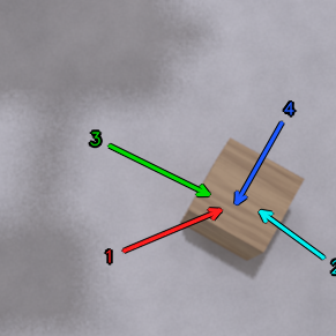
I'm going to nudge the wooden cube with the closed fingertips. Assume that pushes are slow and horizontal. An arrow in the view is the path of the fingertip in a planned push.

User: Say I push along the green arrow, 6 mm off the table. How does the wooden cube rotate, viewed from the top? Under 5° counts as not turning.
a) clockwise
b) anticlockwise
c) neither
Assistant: c

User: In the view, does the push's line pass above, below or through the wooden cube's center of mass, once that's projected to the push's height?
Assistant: Through it

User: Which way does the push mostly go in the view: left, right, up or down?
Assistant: right

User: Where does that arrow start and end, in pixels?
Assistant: From [109, 145] to [208, 194]
